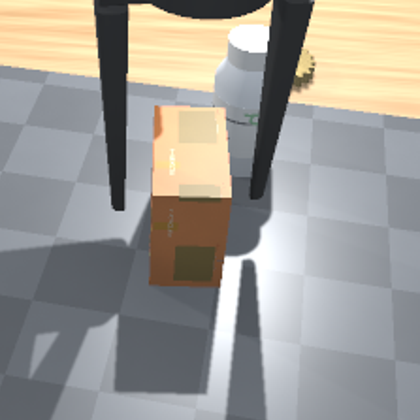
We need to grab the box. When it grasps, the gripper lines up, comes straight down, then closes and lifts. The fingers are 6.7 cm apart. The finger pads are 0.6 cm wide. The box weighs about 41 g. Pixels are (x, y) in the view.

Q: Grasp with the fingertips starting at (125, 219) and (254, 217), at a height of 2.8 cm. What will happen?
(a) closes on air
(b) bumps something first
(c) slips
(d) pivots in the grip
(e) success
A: e
